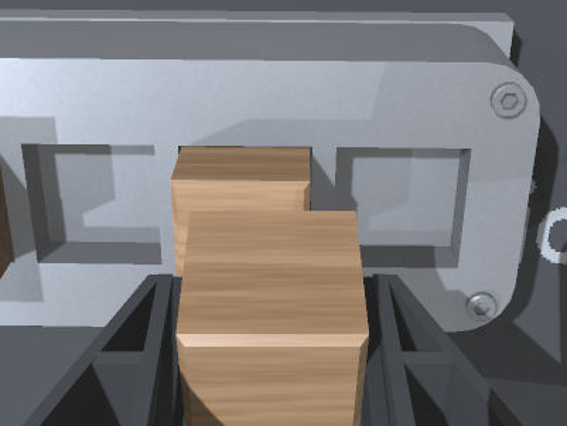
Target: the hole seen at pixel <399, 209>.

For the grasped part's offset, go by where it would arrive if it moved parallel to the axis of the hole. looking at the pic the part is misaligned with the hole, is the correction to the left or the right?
to the right
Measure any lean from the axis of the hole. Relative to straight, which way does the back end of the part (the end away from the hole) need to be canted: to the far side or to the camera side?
Camera side
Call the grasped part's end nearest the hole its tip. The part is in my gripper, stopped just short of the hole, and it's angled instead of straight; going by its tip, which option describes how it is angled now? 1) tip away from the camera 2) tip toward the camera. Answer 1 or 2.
2
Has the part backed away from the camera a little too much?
No
